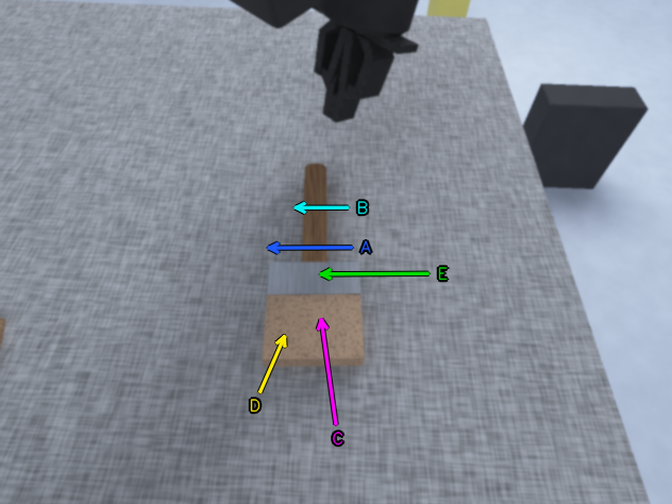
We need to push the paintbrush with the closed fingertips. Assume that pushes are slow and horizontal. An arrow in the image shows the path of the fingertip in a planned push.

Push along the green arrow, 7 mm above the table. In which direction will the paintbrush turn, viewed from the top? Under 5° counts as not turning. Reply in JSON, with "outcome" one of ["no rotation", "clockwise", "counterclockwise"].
{"outcome": "no rotation"}

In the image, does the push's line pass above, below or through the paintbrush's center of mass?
Through it

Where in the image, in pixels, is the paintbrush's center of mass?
(314, 274)

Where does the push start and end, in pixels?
From (428, 273) to (321, 274)
